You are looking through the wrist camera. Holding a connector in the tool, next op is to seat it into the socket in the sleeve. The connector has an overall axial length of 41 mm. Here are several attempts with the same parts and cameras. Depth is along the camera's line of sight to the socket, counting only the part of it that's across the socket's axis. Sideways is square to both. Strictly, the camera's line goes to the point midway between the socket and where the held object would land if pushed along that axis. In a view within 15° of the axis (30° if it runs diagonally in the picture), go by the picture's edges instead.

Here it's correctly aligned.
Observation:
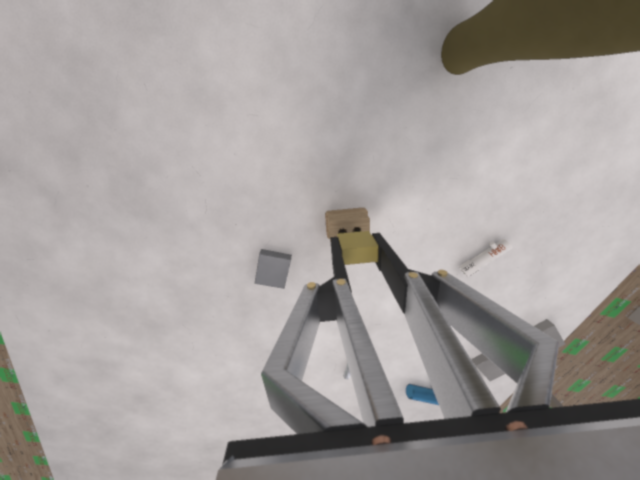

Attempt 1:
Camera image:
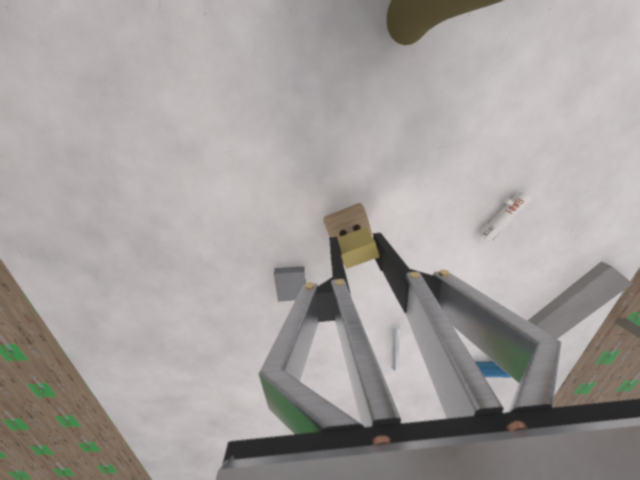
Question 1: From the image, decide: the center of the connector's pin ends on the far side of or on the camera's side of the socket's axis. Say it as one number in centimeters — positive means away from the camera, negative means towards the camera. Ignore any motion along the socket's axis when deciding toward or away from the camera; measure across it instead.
0.01
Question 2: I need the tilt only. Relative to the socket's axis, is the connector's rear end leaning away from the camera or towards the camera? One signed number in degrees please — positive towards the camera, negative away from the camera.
0
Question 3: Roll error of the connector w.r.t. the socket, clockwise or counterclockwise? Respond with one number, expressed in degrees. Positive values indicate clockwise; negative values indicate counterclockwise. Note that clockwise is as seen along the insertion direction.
0
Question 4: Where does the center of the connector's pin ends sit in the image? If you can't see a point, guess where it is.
(350,232)

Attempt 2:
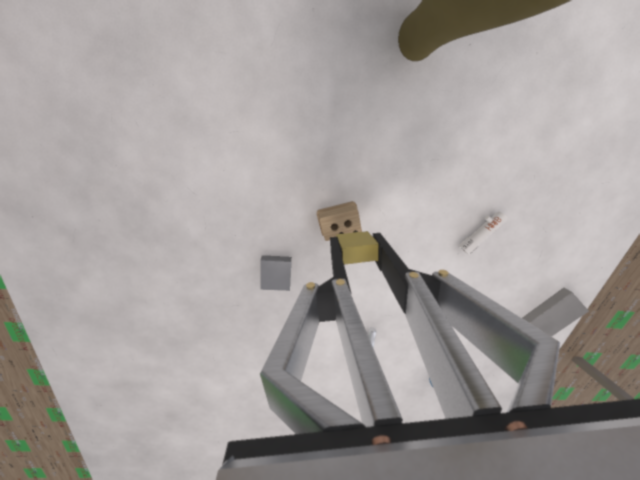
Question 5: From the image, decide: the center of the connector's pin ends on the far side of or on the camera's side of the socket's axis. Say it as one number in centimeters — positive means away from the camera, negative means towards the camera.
0.49
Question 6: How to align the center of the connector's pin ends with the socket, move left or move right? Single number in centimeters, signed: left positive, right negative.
0.29
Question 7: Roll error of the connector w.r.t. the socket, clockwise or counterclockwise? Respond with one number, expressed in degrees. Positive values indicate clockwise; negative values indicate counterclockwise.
9
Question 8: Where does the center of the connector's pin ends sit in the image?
(348,233)

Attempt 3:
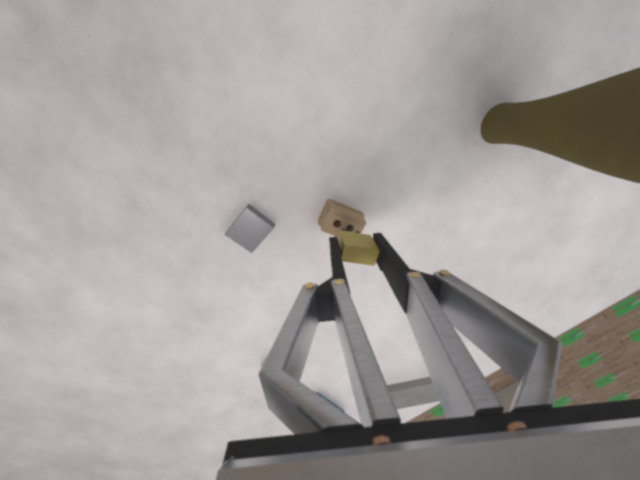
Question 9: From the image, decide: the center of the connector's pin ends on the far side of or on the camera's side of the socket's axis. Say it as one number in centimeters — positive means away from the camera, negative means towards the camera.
0.45
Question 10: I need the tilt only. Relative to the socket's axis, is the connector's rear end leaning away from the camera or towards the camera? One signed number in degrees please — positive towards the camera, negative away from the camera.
0
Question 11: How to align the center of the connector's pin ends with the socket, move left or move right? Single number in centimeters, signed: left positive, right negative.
0.34
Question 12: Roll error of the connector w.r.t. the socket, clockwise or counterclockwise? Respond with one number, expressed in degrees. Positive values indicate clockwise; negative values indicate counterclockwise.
-12
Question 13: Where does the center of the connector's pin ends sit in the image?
(350,232)

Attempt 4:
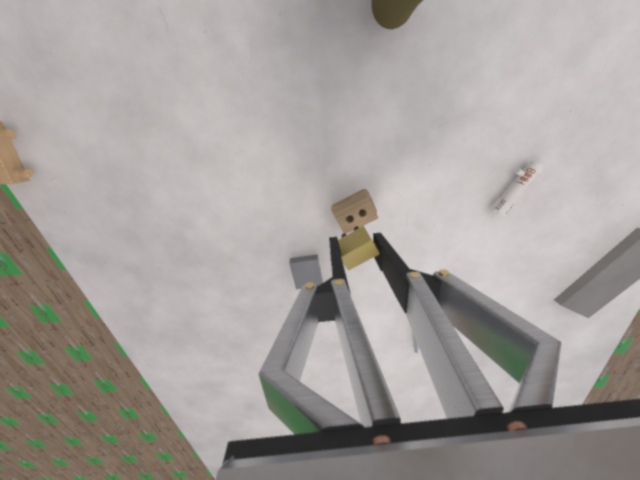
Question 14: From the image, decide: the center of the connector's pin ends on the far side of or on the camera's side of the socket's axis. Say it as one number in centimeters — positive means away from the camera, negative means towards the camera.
0.58
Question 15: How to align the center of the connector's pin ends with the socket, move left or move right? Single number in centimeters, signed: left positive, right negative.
-0.89
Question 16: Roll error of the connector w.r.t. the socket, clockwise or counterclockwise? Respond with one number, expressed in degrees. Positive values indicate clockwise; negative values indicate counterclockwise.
-3
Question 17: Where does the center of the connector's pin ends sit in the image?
(350,232)

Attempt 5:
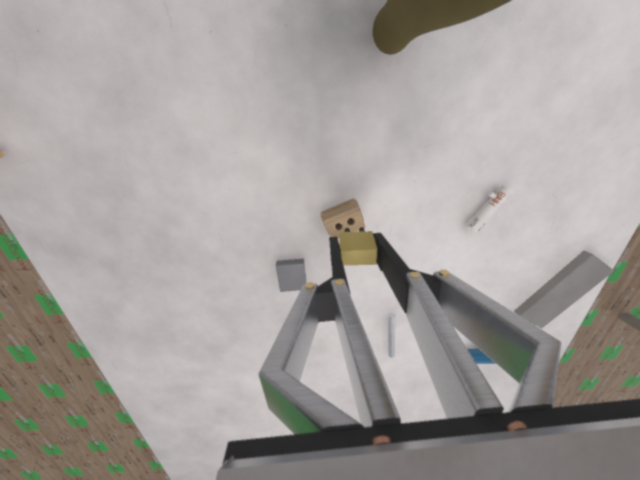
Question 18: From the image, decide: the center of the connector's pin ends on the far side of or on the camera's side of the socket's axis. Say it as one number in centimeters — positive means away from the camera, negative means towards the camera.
-0.13
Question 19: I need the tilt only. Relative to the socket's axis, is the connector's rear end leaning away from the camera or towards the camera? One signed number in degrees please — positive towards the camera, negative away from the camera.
-3
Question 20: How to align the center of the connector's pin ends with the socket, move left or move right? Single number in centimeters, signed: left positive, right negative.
0.58
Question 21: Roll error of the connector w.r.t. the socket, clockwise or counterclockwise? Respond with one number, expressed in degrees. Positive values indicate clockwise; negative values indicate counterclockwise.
18
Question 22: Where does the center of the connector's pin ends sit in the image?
(354,229)

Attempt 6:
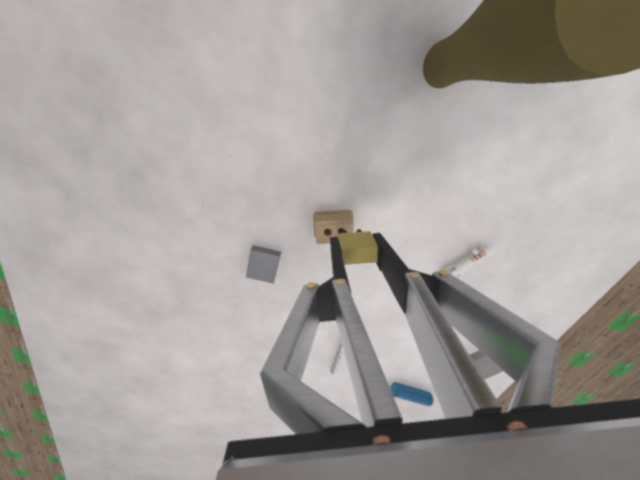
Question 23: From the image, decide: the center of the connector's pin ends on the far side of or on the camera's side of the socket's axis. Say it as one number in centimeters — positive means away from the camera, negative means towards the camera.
-0.23
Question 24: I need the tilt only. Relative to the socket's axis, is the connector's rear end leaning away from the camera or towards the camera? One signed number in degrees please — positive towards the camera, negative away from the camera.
0
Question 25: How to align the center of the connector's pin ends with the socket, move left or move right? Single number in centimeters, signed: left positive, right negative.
1.47
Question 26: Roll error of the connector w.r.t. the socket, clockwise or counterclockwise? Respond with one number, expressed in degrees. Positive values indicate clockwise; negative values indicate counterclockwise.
-1
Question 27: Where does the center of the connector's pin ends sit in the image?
(351,232)

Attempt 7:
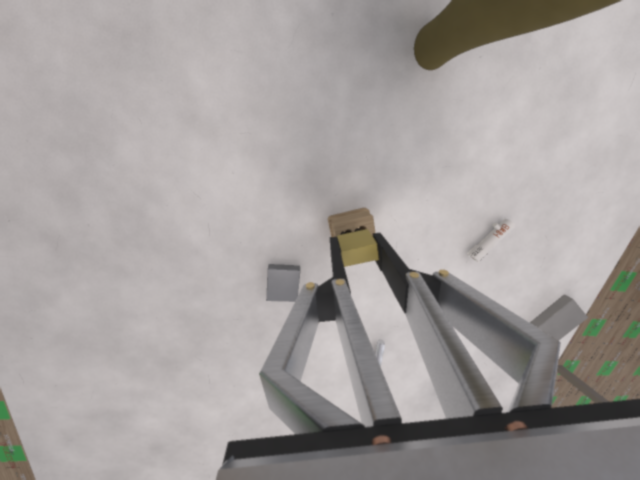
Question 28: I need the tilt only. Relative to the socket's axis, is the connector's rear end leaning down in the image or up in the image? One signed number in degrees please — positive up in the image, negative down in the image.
-6
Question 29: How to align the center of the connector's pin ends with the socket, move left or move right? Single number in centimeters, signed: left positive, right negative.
-0.48
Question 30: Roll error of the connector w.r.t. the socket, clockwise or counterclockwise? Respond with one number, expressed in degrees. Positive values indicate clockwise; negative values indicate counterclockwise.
0
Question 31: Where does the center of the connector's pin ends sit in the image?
(350,232)
